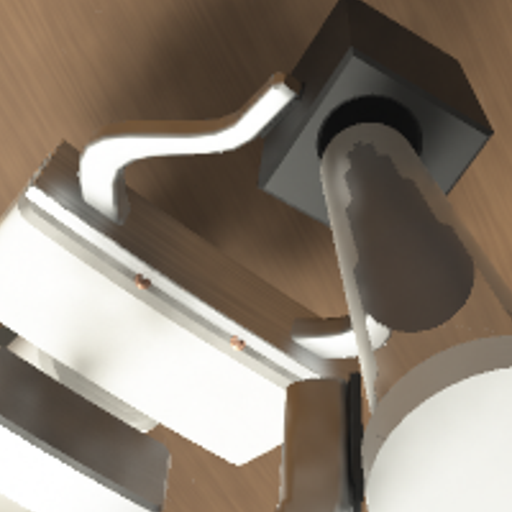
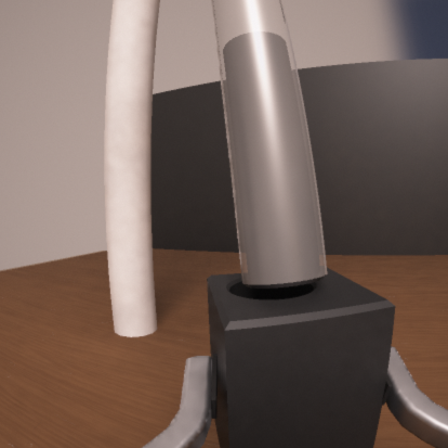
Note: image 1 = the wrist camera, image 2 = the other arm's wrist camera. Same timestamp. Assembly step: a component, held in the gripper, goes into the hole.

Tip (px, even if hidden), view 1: (368, 168)
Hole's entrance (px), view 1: (369, 144)
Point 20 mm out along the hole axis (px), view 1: (375, 183)
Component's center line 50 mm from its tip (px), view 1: (401, 246)
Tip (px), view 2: (285, 282)
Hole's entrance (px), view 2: (271, 285)
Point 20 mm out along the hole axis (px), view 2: (270, 209)
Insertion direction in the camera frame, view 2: [0.04, 1.00, 0.06]
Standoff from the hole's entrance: 1.9 mm
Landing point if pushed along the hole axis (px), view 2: (285, 289)
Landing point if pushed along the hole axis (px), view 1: (367, 164)

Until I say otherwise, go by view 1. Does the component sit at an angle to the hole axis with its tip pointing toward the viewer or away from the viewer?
Away

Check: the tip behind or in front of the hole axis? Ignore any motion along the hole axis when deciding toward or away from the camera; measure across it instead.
Behind

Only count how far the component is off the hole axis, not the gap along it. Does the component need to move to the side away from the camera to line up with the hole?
No

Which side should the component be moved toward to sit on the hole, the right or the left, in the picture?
right

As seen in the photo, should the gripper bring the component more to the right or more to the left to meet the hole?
It should bring it more to the right.
